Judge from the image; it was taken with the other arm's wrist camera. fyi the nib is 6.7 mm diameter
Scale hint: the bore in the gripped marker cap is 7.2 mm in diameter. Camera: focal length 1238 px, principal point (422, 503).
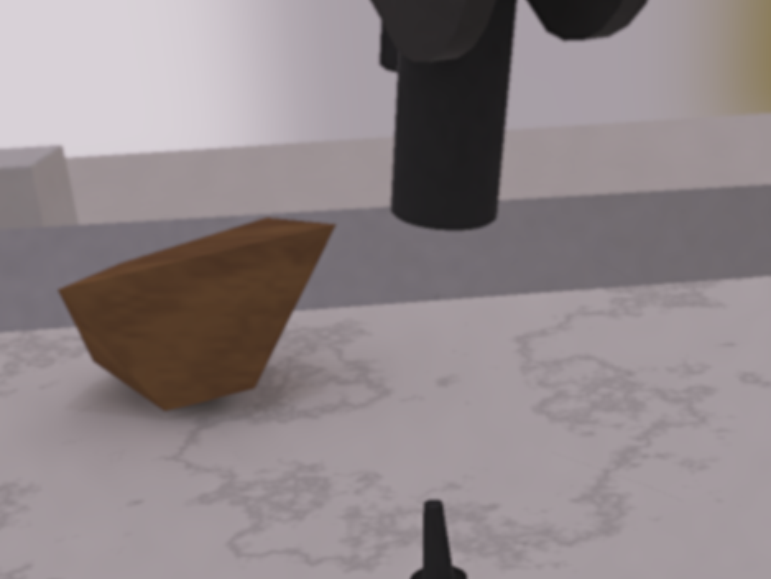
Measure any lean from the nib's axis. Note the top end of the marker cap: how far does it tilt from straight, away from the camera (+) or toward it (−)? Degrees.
-3°
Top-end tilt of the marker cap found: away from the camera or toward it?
The top end is tilted 3° toward the camera.
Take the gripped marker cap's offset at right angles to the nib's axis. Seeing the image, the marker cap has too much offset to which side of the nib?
The right
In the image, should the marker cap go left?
Yes
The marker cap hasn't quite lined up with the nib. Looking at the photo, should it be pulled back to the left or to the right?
It should be pulled back to the left.
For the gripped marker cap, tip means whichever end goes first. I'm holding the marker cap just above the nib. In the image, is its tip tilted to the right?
No
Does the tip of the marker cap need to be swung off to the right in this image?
Yes.
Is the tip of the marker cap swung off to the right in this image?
No.
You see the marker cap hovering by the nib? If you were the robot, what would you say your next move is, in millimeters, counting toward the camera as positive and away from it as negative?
+1 mm
